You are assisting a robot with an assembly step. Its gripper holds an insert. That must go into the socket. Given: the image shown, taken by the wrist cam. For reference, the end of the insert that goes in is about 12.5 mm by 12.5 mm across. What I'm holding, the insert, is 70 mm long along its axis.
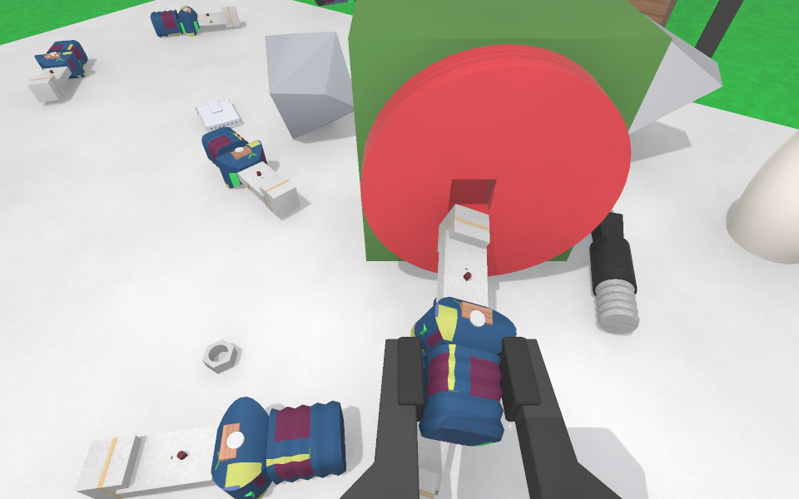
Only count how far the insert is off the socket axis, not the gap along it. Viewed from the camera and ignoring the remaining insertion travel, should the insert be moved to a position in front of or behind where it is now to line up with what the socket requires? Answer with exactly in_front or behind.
in_front

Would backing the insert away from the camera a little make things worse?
Yes

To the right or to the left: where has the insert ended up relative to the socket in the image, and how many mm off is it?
To the left, 3.9 mm

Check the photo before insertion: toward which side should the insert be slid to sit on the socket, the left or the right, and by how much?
The right, 3.9 mm

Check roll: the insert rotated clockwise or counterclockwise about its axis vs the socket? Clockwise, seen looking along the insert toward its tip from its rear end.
Clockwise

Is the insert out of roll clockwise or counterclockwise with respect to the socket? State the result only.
Clockwise

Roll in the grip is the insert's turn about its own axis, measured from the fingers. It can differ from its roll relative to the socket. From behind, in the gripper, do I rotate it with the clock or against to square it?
against

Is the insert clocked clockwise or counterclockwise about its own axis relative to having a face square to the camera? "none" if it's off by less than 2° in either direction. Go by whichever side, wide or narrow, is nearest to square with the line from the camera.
Clockwise

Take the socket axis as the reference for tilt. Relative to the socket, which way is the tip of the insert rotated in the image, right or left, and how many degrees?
Right, 8 degrees

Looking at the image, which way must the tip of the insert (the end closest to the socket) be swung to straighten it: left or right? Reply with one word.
left

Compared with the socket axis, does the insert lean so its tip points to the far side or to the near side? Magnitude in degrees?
6° to the near side

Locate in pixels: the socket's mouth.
(471, 196)

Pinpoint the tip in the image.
(463, 219)

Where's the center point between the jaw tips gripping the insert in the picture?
(459, 347)

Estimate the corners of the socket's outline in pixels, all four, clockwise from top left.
(451, 179), (496, 179), (489, 212), (447, 212)

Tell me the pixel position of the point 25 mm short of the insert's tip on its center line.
(462, 281)

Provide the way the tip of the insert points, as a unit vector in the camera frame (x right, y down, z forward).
[0.11, -0.81, 0.57]

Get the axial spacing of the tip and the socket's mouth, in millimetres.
1.4

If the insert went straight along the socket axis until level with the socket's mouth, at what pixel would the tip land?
(462, 216)

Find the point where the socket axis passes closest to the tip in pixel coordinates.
(471, 199)

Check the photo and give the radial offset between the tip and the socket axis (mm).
9.1
